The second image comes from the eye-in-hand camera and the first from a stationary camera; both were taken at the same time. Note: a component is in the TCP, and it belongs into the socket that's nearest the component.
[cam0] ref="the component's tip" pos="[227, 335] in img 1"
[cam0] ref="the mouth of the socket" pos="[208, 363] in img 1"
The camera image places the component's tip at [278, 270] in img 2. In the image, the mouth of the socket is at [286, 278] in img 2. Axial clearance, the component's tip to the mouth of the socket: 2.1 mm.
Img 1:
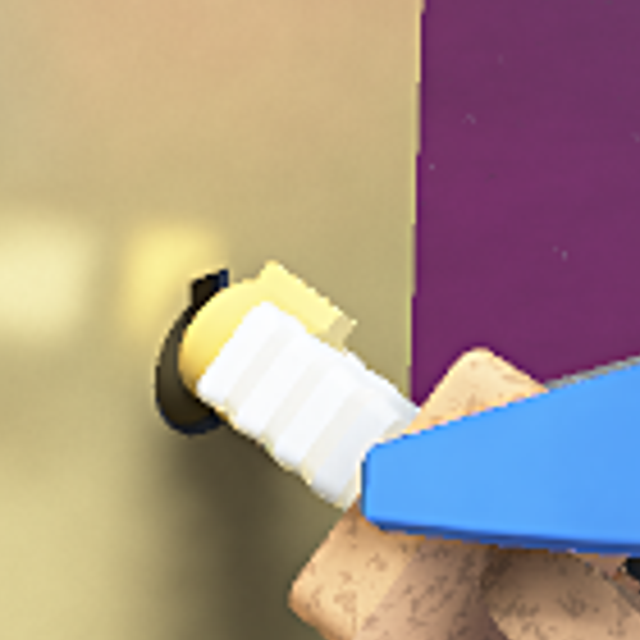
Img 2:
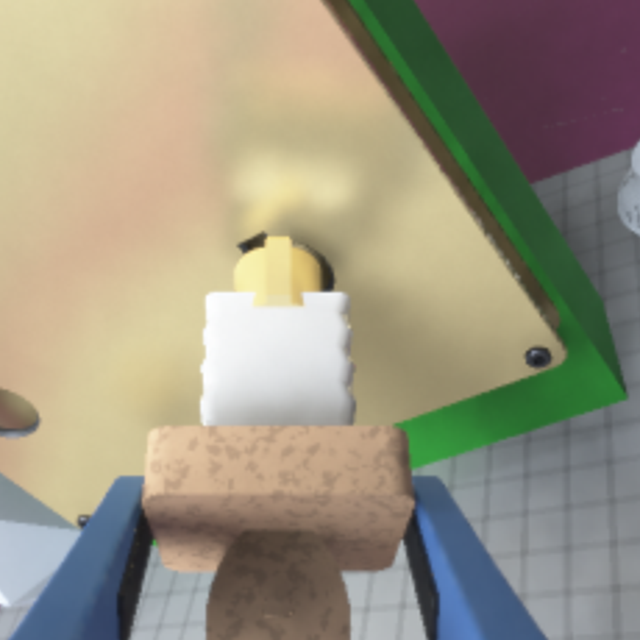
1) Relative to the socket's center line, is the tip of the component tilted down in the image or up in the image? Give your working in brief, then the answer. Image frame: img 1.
Tip at [227, 335]
50 mm back along its center line: [500, 554]
If it were straight, that would be at [531, 460]
The difference has a component of 99.2 px down in the image
At about 8.53 px/mm, that's 99.2 / 8.53 = 11.6 mm
Its tail end leans asin(11.6 / 50) = 13° that way, so its tip points up in the image
So: up
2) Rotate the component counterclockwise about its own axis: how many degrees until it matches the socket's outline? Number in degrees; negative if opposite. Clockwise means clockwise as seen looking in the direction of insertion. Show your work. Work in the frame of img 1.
Across its tip, its midline runs from [184, 394] to [270, 276]
Matched to the socket, that would run from [214, 395] to [240, 274]
So it's rolled about 36° clockwise
So: +36
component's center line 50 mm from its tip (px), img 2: [278, 521]
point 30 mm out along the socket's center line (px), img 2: [272, 393]
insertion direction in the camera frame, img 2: [0.09, -0.67, 0.74]
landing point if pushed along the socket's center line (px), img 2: [279, 263]
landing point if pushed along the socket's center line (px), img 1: [215, 330]
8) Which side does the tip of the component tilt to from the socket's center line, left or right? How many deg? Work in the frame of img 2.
left, 6°
